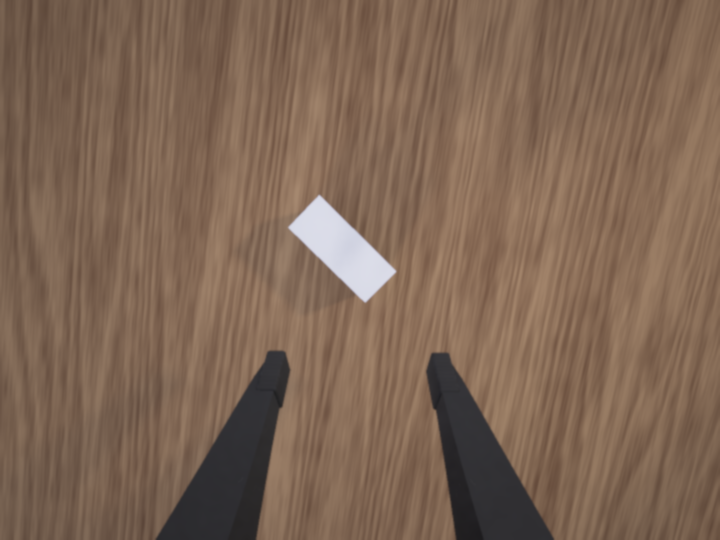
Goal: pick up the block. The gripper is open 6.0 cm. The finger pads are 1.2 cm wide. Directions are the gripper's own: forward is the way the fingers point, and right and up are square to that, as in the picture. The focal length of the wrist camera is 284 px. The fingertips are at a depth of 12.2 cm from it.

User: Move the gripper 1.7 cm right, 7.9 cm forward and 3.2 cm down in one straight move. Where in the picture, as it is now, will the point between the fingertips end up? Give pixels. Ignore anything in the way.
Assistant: [382, 288]

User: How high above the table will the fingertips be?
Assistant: -2.0 cm

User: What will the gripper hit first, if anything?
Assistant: The table

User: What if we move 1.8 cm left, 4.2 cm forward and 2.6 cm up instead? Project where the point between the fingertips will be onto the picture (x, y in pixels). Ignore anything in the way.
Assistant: [322, 253]

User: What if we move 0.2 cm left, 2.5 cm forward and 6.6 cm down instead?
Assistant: [354, 384]
